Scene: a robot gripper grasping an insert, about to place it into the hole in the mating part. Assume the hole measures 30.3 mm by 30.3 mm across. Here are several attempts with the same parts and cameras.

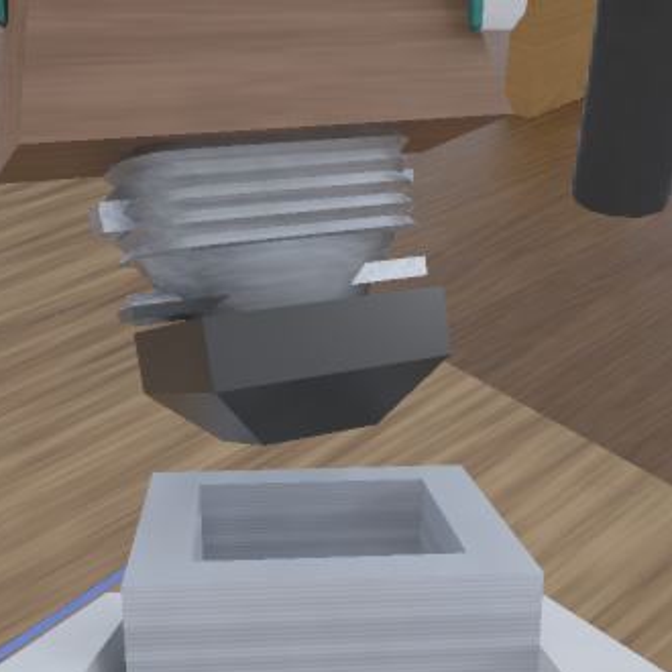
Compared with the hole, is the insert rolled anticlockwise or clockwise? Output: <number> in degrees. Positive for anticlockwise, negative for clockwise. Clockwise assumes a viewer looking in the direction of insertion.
+20
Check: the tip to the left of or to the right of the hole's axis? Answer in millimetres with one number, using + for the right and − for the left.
-2.6
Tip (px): (297, 433)

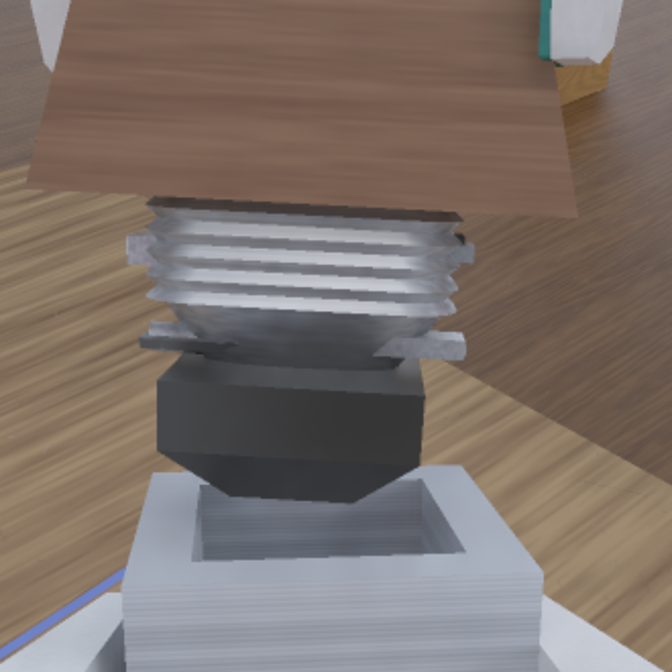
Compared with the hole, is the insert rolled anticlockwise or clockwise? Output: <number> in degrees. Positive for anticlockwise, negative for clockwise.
-7
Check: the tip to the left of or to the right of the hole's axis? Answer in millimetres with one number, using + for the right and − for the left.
-2.9
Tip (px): (295, 482)

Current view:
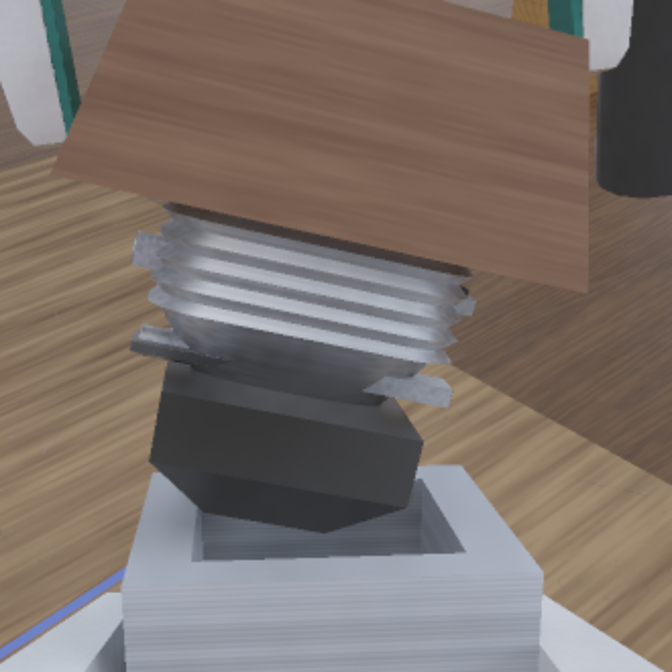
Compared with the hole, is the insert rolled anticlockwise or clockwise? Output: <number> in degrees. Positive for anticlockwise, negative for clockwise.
+1
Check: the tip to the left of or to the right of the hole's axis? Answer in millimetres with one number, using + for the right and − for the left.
-7.0
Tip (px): (262, 503)

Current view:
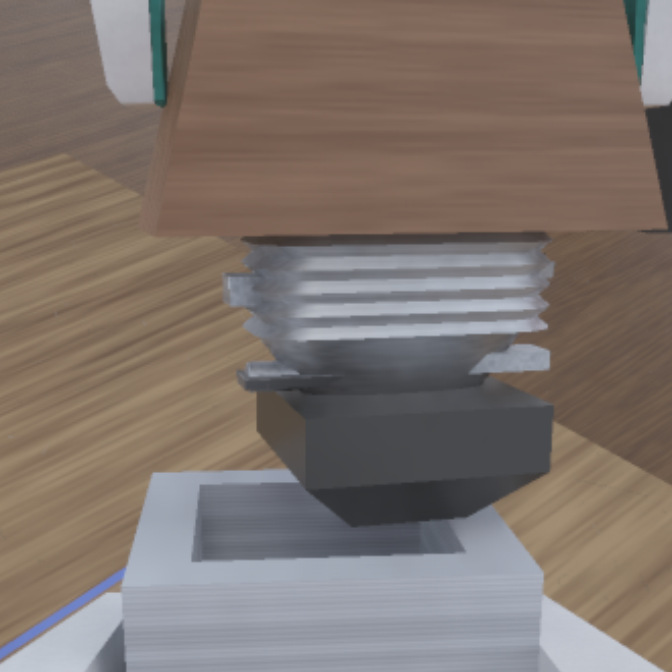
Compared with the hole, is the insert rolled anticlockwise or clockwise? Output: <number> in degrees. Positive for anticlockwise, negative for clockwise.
+10
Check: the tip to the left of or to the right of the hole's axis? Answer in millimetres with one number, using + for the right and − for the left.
+8.8
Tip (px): (392, 505)

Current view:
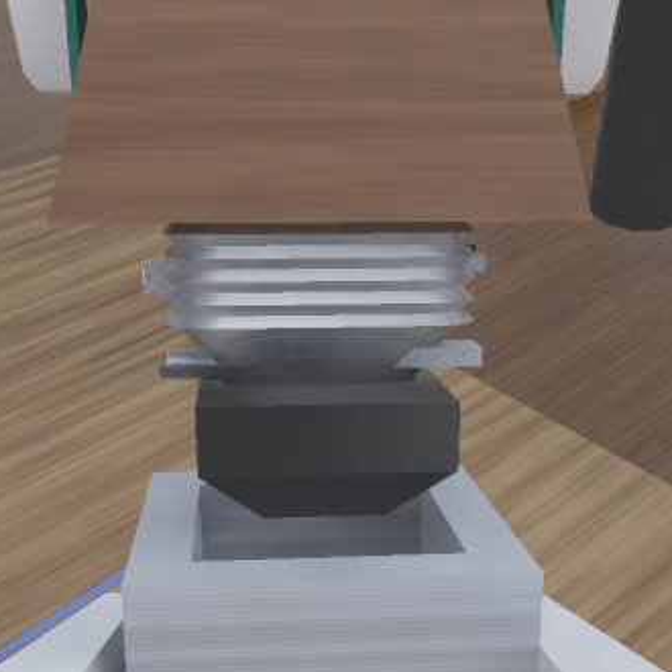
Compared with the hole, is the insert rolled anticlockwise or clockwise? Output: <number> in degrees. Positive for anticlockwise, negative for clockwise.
0
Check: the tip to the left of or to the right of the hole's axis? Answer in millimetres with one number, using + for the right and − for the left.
0.0
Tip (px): (320, 498)

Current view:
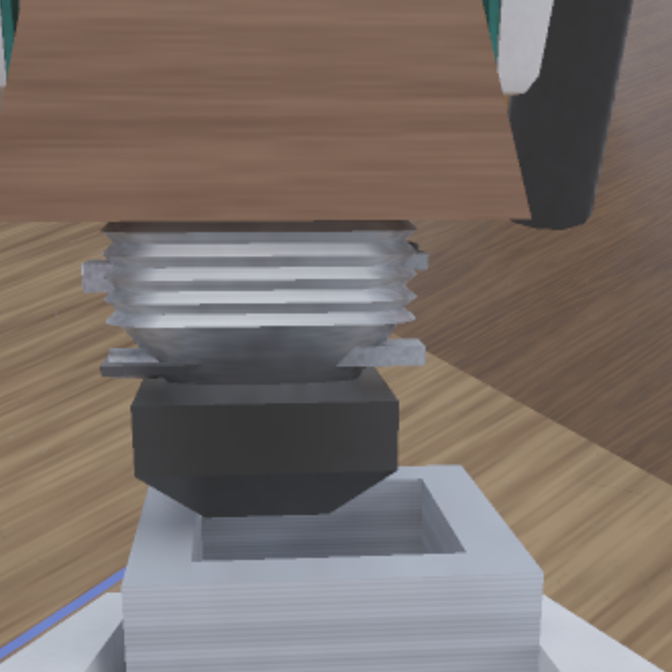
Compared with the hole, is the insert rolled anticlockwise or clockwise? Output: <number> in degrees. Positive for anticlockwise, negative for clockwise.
0
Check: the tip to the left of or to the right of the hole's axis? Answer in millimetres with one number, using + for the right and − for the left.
-6.6
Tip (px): (265, 498)

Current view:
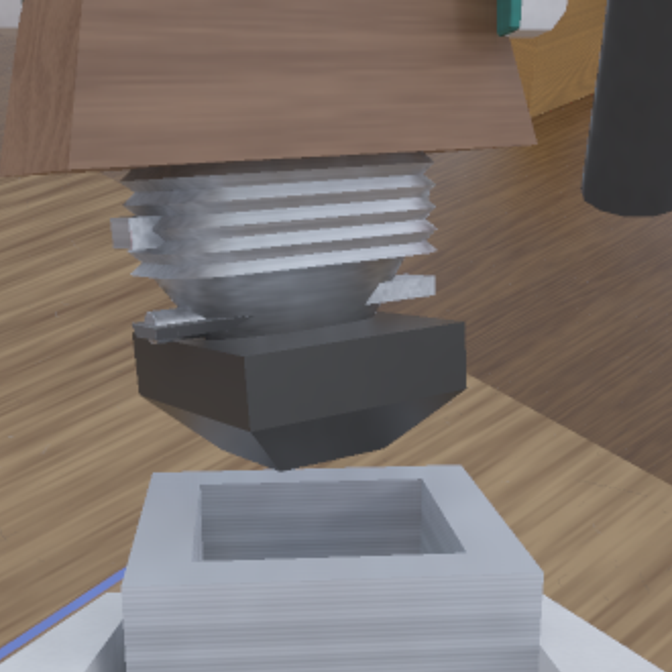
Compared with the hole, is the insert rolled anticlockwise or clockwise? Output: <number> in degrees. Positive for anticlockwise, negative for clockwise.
+28
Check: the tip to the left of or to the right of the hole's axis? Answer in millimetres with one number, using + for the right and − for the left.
-2.2
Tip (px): (301, 449)
